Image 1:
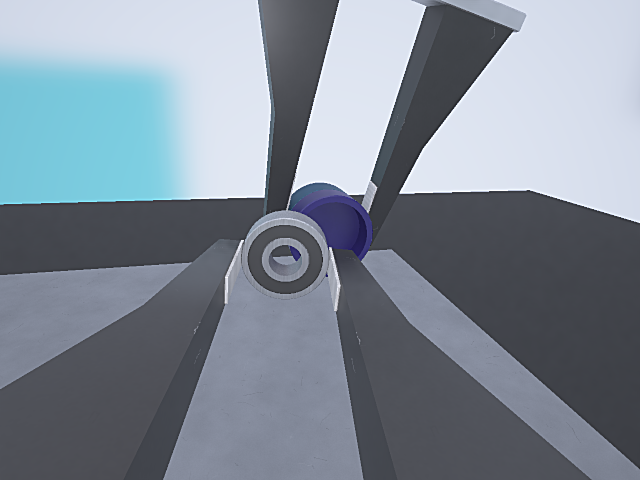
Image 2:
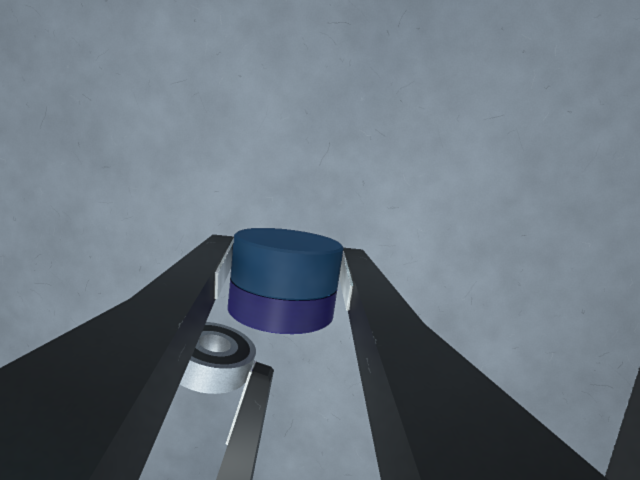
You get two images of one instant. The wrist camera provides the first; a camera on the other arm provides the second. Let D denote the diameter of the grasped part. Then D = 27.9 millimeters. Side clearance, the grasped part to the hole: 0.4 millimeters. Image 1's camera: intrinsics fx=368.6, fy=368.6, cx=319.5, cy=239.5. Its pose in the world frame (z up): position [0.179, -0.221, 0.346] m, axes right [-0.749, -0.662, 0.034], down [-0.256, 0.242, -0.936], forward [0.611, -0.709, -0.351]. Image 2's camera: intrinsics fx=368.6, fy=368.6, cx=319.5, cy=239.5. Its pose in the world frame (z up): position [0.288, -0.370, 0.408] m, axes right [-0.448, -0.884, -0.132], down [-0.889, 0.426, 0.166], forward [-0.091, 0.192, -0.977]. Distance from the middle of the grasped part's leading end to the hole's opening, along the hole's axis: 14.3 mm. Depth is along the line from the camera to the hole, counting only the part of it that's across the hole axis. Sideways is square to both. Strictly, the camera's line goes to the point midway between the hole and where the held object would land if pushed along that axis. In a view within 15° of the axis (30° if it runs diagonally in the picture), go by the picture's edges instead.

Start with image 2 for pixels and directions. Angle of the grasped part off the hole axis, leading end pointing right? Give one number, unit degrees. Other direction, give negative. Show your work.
Leading end at [215, 343]
10 mm back along its center line: [207, 369]
If it were straight, that would be at [212, 370]
The difference has a component of 5.8 px left
At about 3.08 px/mm, that's 5.8 / 3.08 = 1.9 mm
Its tail end leans asin(1.9 / 10) = 11° that way, so its leading end points right
Final answer: 11
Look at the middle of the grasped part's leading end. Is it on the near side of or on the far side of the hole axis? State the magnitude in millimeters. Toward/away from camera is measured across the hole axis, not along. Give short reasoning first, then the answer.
Image 2: leading end at [215, 343], hole at [281, 311]
Image 1: leading end at [286, 250], hole at [332, 237]
Let g be the gap along the axis, d the offset away from image 2's camera, and s the offset to the right in image 2
s ≈ -20.0 mm
In image 2 it looks 12.5 mm out along the axis: 0.93 g - 0.38 d - 0.03 s = 12.5
In image 1 it looks -14.8 mm across the axis (right is positive): -0.81 d + 0.59 s = -14.8
Solving: g = 14.3 mm, d = 3.7 mm
Final answer: 3.7 mm to the far side
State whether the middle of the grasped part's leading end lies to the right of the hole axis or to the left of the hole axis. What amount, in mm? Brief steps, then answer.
Leading end at [215, 343], hole at [281, 311]
Gap along the axis ≈ 14.3 mm
Pushed straight in, it lands at [218, 302]
Its miss has a component of 63.1 px left
Scale that way ≈ 3.15 px/mm
Offset = 63.1 / 3.15 = 20.0 mm
Final answer: 20.0 mm left
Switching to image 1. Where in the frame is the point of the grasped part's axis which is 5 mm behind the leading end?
[285, 255]
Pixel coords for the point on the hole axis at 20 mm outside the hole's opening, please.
[348, 258]
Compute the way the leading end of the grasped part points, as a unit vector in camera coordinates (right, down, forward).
[-0.05, -0.33, 0.94]
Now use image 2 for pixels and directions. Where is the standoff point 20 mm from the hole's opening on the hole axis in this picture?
[274, 367]
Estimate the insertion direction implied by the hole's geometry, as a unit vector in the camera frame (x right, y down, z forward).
[0.13, -0.97, -0.18]
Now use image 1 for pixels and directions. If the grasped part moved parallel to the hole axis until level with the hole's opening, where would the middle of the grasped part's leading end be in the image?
[280, 236]
